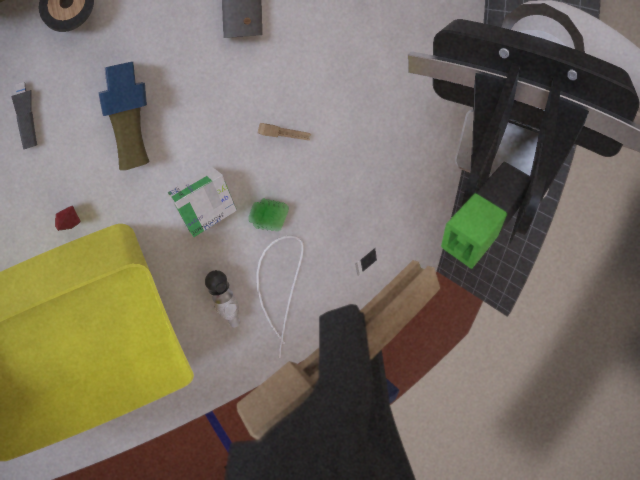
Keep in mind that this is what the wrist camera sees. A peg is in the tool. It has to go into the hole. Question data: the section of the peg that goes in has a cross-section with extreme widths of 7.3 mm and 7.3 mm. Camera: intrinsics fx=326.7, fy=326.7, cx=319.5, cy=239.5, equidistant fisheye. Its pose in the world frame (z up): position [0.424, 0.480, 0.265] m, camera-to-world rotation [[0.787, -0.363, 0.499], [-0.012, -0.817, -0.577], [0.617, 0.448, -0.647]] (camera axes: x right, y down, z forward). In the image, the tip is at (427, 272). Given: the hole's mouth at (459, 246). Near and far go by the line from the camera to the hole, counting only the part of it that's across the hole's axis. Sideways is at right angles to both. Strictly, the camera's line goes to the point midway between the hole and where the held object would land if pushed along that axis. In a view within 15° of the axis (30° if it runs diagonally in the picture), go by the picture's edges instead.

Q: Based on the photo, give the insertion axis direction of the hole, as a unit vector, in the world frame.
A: [0.95, 0.31, 0.00]
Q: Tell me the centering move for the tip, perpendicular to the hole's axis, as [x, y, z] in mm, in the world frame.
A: [-0.2, 0.6, 1.9]
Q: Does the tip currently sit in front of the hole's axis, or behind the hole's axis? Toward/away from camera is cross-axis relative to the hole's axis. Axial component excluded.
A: Behind
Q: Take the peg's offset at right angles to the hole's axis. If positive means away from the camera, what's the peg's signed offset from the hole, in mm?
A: +1.3 mm
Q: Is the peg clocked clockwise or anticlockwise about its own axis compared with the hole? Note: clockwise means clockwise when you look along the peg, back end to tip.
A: Anticlockwise
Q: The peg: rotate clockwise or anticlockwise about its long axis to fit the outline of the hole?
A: Clockwise
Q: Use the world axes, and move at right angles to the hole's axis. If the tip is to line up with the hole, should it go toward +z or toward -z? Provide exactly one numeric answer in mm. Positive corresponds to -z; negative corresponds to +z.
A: -1.9
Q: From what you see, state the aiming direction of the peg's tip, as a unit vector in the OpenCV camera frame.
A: [0.74, -0.60, 0.29]
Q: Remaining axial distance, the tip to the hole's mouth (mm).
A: 11.9 mm
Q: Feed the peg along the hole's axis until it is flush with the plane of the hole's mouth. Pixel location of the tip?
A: (454, 244)
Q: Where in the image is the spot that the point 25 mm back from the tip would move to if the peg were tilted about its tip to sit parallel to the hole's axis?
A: (358, 341)
